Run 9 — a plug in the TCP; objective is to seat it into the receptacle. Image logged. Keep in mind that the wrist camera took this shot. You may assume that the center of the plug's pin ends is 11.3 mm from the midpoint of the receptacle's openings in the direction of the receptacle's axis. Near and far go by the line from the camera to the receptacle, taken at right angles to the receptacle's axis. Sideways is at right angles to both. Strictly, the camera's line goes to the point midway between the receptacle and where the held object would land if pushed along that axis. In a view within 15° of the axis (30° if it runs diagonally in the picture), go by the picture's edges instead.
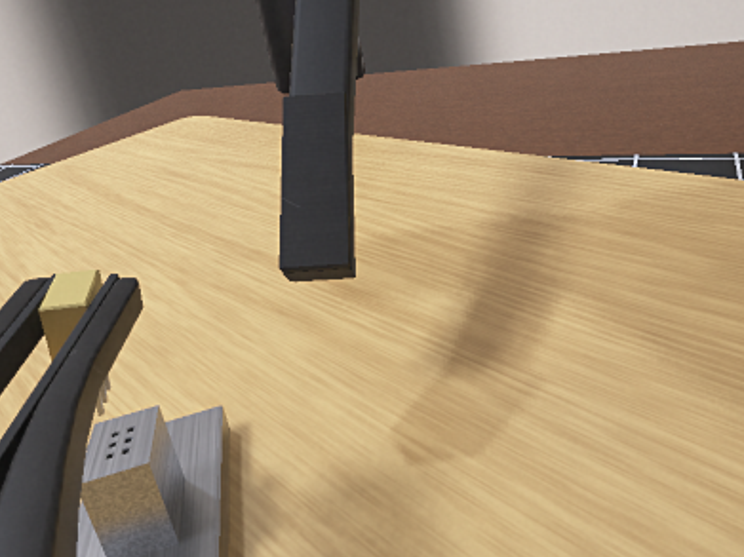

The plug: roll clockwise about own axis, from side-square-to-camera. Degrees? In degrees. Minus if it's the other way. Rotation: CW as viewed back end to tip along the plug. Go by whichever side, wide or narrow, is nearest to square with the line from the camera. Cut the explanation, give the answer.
19

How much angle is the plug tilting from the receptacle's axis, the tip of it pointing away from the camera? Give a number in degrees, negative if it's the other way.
10

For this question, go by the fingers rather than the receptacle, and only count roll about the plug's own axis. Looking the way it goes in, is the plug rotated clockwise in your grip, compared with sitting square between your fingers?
No

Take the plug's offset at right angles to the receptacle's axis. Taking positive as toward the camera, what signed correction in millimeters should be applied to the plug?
-3.8 mm

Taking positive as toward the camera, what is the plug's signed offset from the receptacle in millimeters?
+3.8 mm

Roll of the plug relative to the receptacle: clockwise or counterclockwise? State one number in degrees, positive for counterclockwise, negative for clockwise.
-2

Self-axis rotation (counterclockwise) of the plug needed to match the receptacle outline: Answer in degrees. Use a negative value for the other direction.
2
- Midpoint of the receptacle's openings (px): [120, 442]
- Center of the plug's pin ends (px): [96, 402]
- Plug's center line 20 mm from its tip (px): [72, 296]
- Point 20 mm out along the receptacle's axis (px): [81, 342]
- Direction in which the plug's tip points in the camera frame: [0.00, 0.92, 0.39]
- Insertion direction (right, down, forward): [0.19, 0.94, 0.30]
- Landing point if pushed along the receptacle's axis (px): [118, 459]
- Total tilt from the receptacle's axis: 12°
